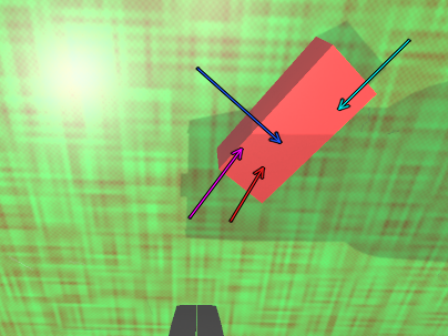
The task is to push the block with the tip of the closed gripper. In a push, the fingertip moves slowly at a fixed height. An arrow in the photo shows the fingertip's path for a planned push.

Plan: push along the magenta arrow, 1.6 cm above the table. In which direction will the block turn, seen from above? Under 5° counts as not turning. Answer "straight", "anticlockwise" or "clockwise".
clockwise
